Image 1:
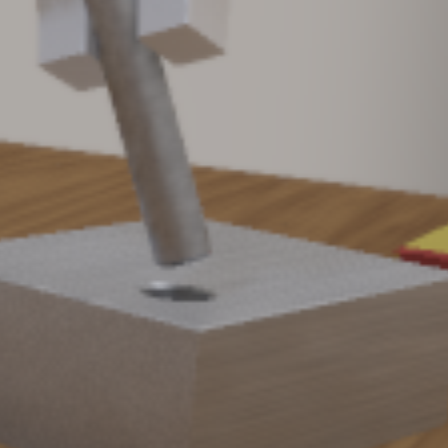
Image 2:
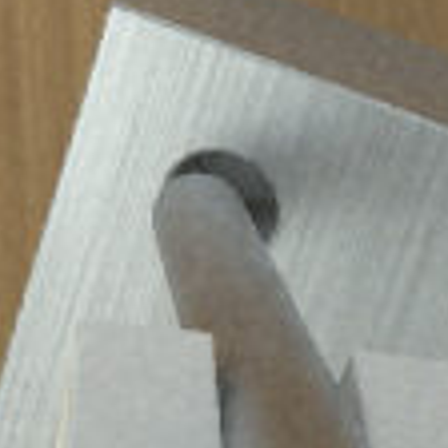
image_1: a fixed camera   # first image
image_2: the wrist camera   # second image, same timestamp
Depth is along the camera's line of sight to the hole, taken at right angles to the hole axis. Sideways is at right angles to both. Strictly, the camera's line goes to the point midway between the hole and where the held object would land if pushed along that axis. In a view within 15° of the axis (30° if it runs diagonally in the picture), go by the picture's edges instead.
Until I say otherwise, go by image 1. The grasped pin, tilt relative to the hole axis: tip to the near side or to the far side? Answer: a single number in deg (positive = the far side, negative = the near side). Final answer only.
-4

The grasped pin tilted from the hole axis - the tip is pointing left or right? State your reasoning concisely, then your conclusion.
Tip at (185, 261)
30 mm back along its center line: (135, 77)
If it were straight, that would be at (201, 72)
The difference has a component of 65.4 px left
At about 6.52 px/mm, that's 65.4 / 6.52 = 10.0 mm
Its tail end leans asin(10.0 / 30) = 19° that way, so its tip points right
Answer: Right

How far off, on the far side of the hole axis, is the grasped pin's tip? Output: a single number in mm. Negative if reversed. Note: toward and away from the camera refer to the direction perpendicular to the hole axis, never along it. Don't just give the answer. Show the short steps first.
Image 1: tip at (185, 261), hole at (177, 292)
Image 2: tip at (197, 216), hole at (220, 207)
Let g be the gap along the axis, d the offset away from image 1's camera, and s the offset to the right in image 1
s ≈ 0.8 mm
In image 1 it looks 4.9 mm out along the axis: 0.98 g + 0.21 d = 4.9
In image 2 it looks -1.5 mm across the axis (right is positive): 0.7 d - 0.72 s = -1.5
Solving: g = 5.3 mm, d = -1.3 mm
Answer: -1.3
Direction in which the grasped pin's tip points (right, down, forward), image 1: [0.27, 0.96, 0.07]
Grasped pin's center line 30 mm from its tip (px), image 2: (257, 368)
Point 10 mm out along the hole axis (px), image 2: (200, 248)
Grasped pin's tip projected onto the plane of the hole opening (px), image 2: (208, 196)
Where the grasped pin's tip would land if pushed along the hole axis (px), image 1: (182, 294)
